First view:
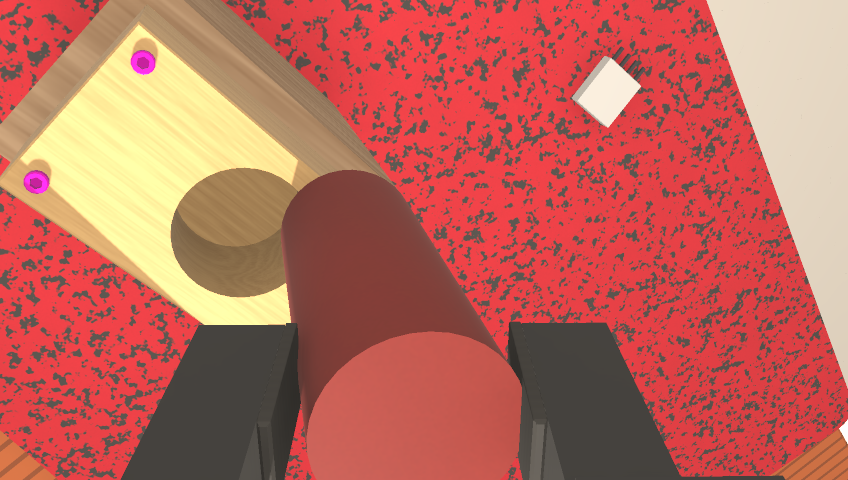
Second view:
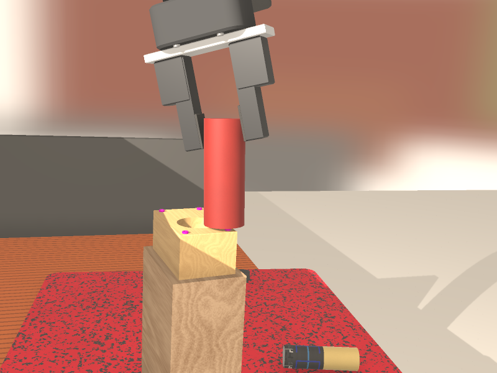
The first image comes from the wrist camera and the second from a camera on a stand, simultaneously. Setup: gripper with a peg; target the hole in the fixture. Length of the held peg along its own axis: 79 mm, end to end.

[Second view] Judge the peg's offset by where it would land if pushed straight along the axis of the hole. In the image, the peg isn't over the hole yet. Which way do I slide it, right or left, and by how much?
Left, 20.7 mm
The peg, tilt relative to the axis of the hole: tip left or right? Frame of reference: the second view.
Right
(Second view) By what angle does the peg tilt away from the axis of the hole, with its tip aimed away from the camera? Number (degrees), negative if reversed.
-3
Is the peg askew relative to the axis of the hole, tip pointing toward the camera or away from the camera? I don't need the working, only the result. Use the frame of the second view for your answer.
Toward
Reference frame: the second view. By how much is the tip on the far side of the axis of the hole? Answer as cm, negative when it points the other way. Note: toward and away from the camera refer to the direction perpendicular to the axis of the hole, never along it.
-1.06
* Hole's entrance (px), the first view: (243, 234)
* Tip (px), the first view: (348, 234)
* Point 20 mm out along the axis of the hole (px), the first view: (249, 271)
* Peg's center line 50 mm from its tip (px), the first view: (384, 334)
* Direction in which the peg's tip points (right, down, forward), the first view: [-0.21, -0.35, 0.91]
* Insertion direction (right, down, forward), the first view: [-0.27, -0.37, 0.89]
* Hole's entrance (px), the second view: (197, 222)
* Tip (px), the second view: (224, 224)
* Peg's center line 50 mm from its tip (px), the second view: (224, 158)
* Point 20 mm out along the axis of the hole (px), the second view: (197, 197)
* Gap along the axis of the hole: 0.22 cm
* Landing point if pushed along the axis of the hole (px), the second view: (224, 227)
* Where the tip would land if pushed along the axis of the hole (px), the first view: (346, 230)
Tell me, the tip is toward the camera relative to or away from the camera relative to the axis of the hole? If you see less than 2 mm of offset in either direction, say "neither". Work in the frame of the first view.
Away
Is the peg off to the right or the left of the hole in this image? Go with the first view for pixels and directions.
The right
